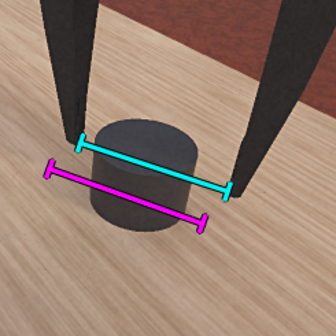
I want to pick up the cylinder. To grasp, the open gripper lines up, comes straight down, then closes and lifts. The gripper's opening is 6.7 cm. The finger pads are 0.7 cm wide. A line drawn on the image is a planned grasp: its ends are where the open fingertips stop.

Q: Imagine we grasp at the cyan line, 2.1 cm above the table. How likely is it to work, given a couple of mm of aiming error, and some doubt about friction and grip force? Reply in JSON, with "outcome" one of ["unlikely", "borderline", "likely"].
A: {"outcome": "likely"}
